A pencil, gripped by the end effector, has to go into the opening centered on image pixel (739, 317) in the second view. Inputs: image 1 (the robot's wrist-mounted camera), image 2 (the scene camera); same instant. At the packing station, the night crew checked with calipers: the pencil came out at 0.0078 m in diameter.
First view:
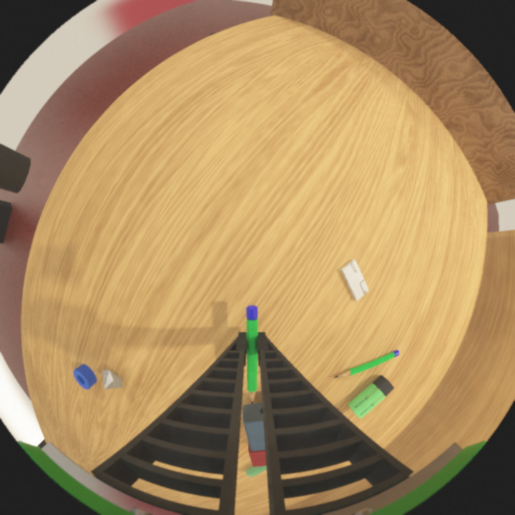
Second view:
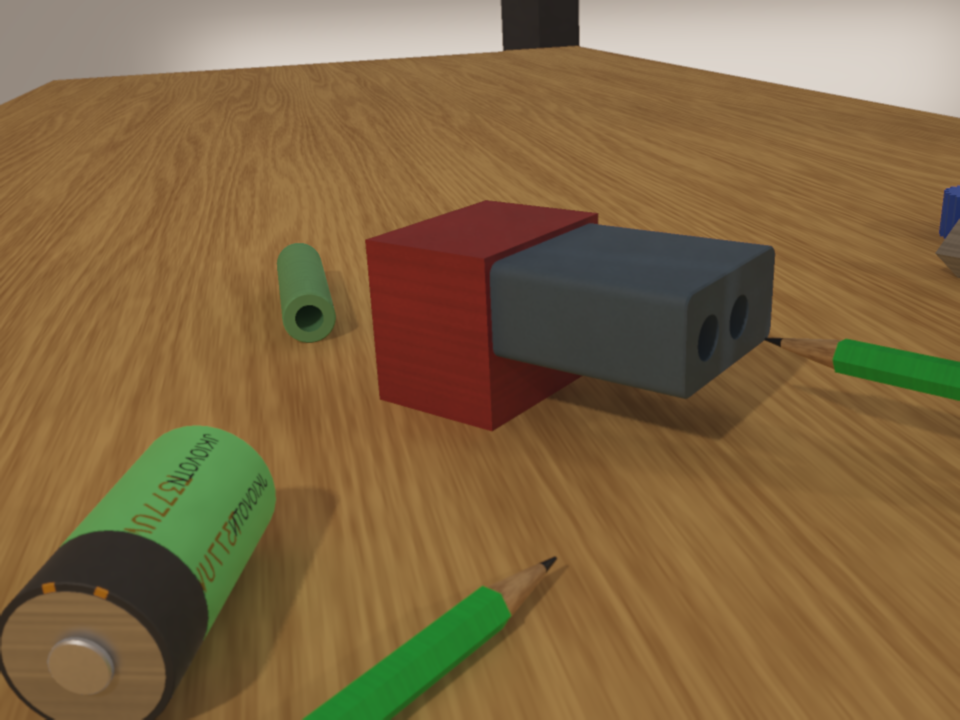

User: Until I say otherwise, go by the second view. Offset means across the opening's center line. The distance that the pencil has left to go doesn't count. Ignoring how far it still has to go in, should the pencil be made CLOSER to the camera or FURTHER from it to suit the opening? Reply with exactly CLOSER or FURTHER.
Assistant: CLOSER

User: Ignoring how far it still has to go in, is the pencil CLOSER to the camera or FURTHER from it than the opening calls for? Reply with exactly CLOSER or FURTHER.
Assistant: FURTHER

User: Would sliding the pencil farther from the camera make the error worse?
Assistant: Yes

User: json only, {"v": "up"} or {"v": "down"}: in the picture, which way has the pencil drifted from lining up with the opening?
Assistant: {"v": "down"}

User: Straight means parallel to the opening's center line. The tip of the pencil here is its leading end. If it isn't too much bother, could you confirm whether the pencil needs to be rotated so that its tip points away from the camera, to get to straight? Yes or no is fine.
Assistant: No

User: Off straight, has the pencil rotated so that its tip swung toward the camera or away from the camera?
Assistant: Away from the camera

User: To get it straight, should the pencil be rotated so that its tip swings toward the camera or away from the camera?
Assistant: Toward the camera

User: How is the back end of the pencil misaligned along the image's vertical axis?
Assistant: Tilted down

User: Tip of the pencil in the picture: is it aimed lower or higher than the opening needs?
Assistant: higher

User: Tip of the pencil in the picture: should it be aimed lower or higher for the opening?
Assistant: lower
